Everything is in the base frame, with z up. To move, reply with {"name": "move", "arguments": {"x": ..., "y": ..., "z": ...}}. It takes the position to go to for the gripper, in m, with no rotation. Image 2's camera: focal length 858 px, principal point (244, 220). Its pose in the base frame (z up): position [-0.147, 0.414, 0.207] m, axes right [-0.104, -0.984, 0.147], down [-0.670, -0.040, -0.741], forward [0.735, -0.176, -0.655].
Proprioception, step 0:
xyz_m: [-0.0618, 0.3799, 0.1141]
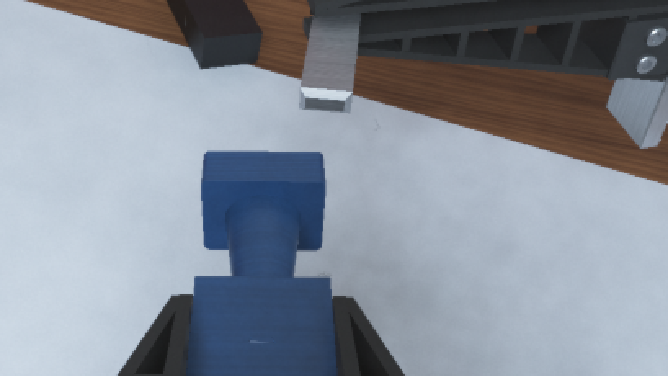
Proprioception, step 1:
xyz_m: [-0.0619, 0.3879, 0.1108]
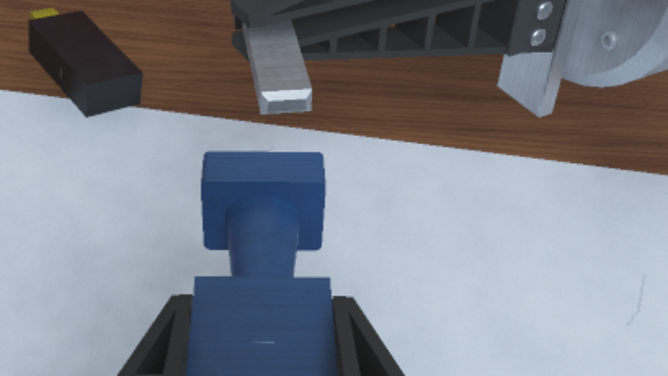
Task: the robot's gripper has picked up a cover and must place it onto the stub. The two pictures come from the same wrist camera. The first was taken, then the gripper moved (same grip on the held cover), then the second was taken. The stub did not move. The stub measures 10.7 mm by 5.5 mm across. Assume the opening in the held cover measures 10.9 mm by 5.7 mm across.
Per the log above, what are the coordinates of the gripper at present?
[-0.0619, 0.3879, 0.1108]
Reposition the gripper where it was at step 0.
{"name": "move", "arguments": {"x": -0.0618, "y": 0.3799, "z": 0.1141}}
